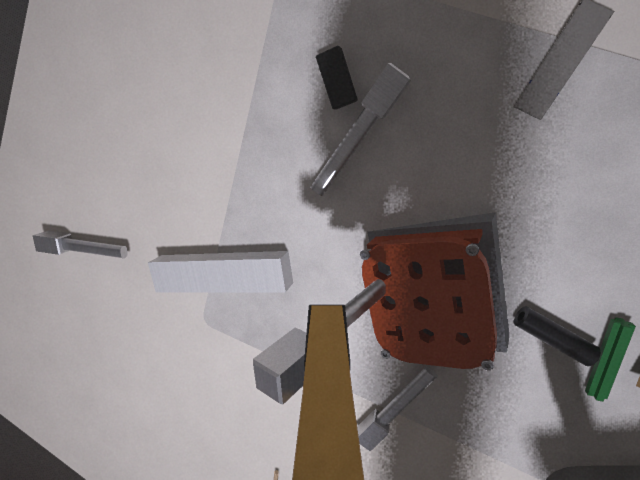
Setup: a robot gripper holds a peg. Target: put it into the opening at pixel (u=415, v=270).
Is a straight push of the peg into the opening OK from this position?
Not yet. Tilt the peg's tail end 9.2 deg to the right and 2.6 deg toward the top of the picture, pivoting on its tip. Twist it 13.9 deg anticlockwise, as seen from its tail end. Move the peg 12 mm to the right and 3 mm toward the top of the picture. Then slide it straight in.
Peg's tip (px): (379, 287)
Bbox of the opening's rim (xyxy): [408, 261, 422, 279]
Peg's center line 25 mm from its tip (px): (353, 309)
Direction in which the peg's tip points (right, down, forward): [0.62, -0.33, 0.71]
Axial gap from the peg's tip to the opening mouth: 23 mm
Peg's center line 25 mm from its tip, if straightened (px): (361, 310)
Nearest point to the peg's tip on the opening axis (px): (402, 288)
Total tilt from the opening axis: 9.6 deg
